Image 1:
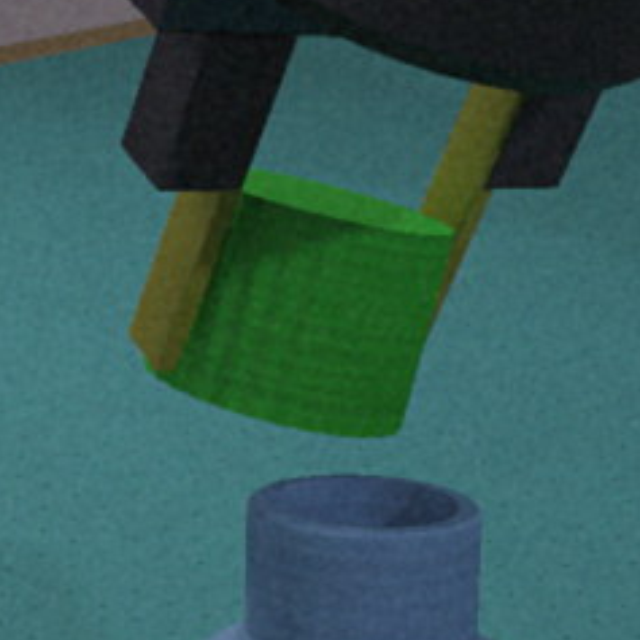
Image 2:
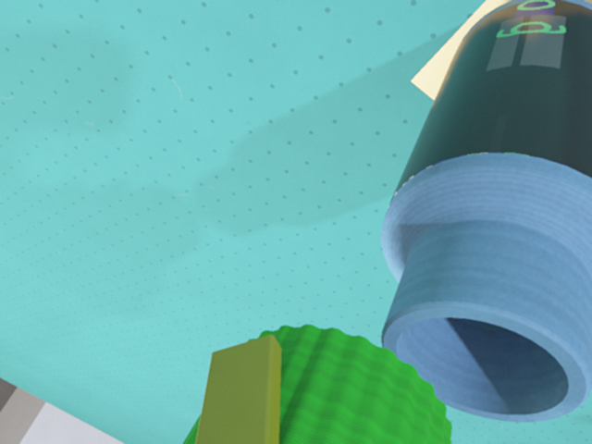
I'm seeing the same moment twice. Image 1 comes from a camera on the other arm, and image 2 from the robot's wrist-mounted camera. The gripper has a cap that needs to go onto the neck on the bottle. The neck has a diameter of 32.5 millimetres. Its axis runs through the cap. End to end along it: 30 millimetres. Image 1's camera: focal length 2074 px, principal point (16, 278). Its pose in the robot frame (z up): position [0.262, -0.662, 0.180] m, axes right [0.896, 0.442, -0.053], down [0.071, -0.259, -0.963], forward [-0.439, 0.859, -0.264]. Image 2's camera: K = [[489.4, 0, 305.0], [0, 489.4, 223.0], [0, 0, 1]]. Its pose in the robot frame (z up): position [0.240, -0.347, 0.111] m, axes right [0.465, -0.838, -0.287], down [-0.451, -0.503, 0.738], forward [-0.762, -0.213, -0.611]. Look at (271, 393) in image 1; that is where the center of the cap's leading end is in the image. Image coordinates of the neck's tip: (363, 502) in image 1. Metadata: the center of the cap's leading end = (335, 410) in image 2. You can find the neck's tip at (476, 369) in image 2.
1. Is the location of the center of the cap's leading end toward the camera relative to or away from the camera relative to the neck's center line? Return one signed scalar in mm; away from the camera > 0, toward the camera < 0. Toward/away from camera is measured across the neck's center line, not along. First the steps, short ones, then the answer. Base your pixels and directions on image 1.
Image 1: leading end at (271, 393), neck at (363, 502)
Image 2: leading end at (335, 410), neck at (476, 369)
Let g be the gap along the axis, d the offset away from image 1's camera, and s the offset to the right in image 1
s ≈ -13.5 mm
In image 1 it looks 15.4 mm out along the axis: 0.97 g + 0.26 d + 0.01 s = 15.4
In image 2 it looks -21.1 mm across the axis (right is positive): -0.93 d + 0.36 s = -21.1
Solving: g = 11.3 mm, d = 17.5 mm
Answer: +17.5
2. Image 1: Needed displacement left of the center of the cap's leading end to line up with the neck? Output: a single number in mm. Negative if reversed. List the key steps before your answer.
Leading end at (271, 393), neck at (363, 502)
Gap along the axis ≈ 11.4 mm
Pushed straight on, it lands at (269, 468)
Its miss has a component of 94.9 px left
Scale that way ≈ 7.01 px/mm
Offset = 94.9 / 7.01 = 13.5 mm
Answer: -13.5
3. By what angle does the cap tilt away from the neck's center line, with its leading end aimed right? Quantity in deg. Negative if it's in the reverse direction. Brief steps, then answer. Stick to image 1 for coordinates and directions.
Leading end at (271, 393)
30 mm back along its center line: (322, 198)
If it were straight, that would be at (275, 191)
The difference has a component of 47.5 px right
At about 6.94 px/mm, that's 47.5 / 6.94 = 6.8 mm
Its back end leans asin(6.8 / 30) = 13° that way, so its leading end points left
Answer: -13
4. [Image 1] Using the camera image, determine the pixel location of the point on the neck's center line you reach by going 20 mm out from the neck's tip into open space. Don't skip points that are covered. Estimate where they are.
(367, 361)
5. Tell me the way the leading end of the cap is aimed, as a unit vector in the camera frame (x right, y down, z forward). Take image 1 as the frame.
[-0.23, 0.96, 0.19]
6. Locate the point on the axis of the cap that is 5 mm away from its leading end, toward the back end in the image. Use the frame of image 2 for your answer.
(326, 435)
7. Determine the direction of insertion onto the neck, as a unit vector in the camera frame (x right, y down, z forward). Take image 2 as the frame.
[0.39, -0.67, 0.63]
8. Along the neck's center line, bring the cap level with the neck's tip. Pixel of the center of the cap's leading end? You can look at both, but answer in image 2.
(356, 355)
